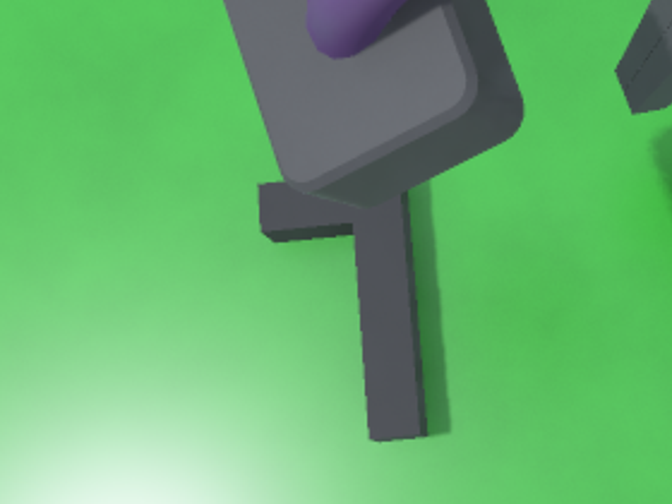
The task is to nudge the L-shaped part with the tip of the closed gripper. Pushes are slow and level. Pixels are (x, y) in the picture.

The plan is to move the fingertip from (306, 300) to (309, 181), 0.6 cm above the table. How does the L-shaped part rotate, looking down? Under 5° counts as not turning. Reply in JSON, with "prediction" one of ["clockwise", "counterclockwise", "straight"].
{"prediction": "clockwise"}
